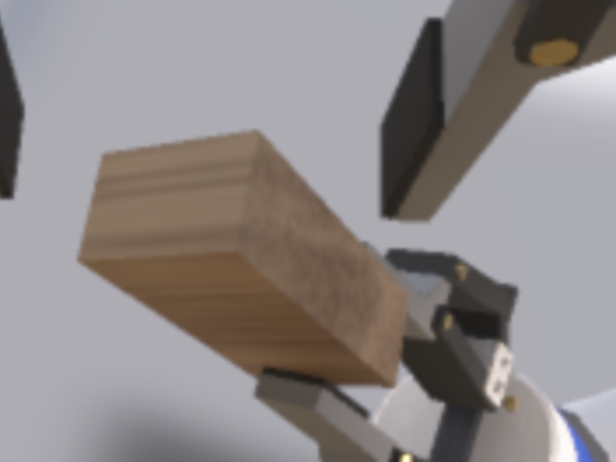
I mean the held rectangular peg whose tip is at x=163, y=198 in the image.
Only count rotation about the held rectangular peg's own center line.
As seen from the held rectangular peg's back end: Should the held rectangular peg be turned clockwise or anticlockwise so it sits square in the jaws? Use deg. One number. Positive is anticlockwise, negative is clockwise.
9.3
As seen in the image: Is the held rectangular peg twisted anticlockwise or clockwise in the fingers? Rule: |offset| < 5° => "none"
Anticlockwise
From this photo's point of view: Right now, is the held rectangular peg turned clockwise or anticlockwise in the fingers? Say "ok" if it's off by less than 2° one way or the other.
Anticlockwise
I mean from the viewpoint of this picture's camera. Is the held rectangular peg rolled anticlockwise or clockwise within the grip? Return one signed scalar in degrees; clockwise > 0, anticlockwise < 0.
-9.3
